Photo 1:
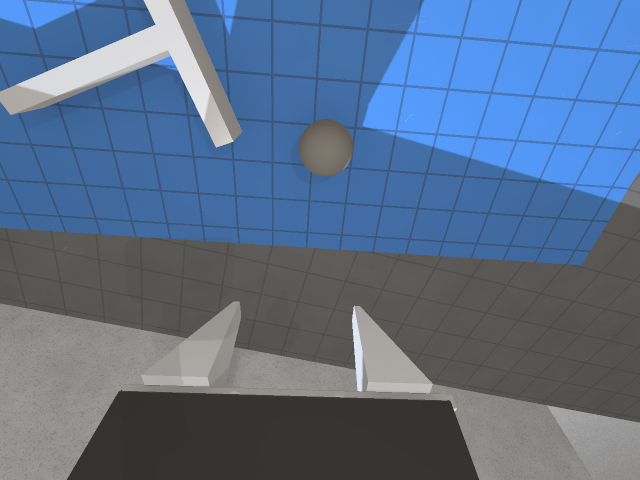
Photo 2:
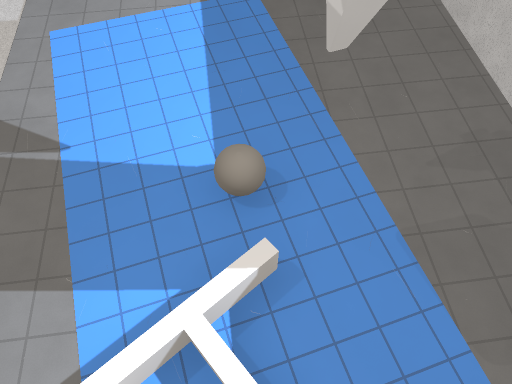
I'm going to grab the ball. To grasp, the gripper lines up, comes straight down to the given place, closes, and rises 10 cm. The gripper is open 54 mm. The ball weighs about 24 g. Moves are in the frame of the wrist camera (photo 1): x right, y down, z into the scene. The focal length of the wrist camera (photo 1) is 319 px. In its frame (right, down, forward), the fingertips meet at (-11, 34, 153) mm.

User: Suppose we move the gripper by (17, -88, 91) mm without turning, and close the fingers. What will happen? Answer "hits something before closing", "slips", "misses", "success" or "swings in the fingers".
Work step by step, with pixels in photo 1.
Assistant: Open fingertips: (293, 168) and (363, 171)
Their height above the table: 32 mm
Way in: clear.
The fingers overlap it by 9 mm from their tips.
They meet a corner or a slope.
That's too steep for friction to hold.
Answer: slips

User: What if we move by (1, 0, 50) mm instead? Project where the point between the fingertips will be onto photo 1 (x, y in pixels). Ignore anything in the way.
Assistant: (303, 293)

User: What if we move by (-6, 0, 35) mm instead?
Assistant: (291, 297)
